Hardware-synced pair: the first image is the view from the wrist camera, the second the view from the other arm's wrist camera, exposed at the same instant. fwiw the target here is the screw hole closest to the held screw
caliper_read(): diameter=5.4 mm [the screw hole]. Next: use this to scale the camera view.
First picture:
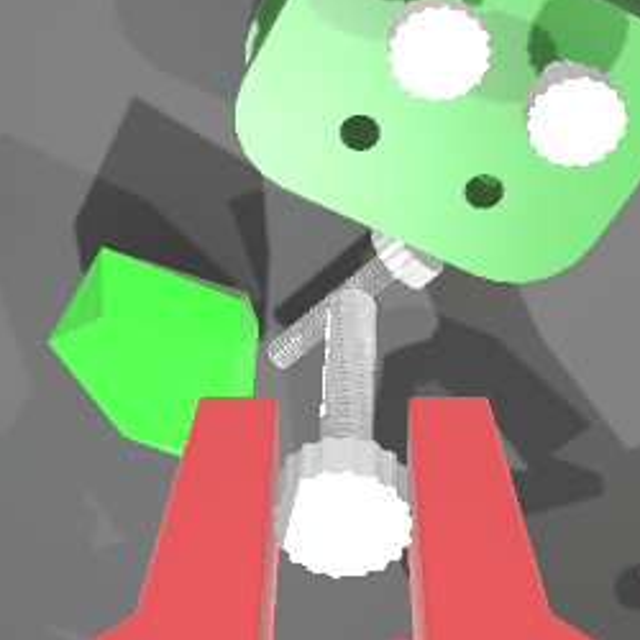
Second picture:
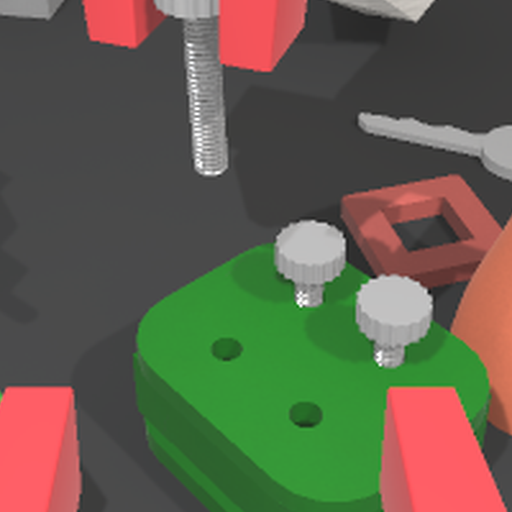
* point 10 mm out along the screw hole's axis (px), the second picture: [225, 305]
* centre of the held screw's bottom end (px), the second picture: [211, 166]
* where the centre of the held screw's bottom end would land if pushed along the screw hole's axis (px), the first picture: [350, 138]

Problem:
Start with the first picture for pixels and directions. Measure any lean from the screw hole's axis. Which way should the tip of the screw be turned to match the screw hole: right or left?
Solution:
Left

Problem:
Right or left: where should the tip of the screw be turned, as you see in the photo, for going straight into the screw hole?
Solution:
left

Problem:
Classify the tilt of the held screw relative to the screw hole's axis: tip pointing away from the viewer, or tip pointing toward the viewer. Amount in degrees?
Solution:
0 degrees
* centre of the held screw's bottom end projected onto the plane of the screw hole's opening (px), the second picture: [217, 350]
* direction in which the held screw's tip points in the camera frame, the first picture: [0.03, -0.48, 0.88]
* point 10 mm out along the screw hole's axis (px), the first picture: [360, 170]
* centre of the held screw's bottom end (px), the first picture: [352, 306]
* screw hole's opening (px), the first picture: [359, 132]

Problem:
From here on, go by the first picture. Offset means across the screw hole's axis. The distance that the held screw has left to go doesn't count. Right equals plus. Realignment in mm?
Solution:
1.3 mm

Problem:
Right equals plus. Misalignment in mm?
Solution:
-1.3 mm
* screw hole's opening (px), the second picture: [226, 348]
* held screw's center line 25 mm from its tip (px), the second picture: [200, 13]
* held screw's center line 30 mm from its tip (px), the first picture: [342, 512]
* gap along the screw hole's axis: 38.0 mm

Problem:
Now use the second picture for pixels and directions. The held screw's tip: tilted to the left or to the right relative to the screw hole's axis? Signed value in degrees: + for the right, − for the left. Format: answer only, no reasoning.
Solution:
2
